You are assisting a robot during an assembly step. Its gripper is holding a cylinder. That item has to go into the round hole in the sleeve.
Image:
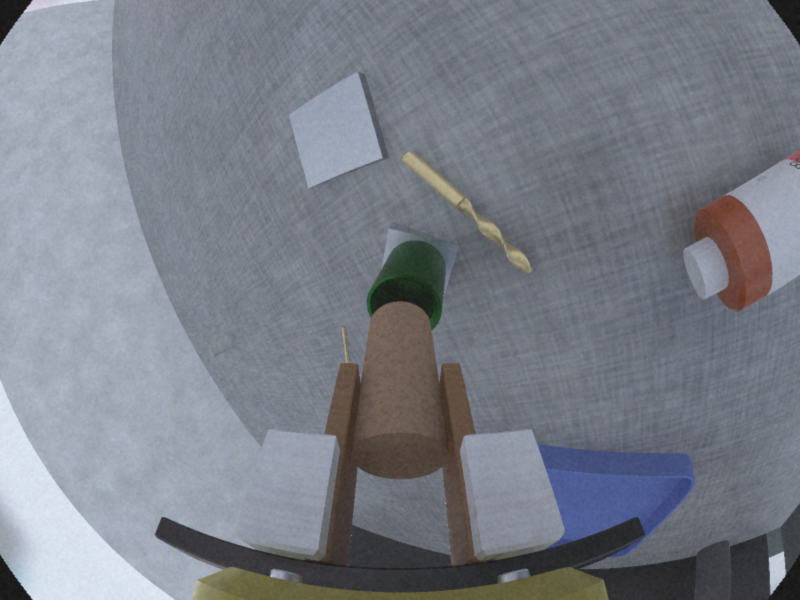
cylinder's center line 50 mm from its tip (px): [400, 430]
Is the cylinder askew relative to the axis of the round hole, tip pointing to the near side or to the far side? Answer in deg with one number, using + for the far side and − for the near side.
5
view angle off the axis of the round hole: 34°
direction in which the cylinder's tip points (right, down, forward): [0.00, -0.49, 0.87]
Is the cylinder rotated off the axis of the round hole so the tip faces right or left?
left
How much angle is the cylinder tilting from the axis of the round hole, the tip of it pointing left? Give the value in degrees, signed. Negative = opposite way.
10
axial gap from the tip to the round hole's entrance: 8.5 mm
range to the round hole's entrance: 12.5 cm
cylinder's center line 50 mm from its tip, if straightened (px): [367, 431]
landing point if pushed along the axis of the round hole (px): [403, 316]
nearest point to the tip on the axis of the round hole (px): [399, 320]
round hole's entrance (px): [403, 308]
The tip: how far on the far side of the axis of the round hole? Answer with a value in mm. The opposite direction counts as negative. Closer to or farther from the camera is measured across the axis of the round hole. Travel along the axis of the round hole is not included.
3.9
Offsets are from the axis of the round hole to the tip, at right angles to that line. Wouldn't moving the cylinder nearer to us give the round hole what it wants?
Yes
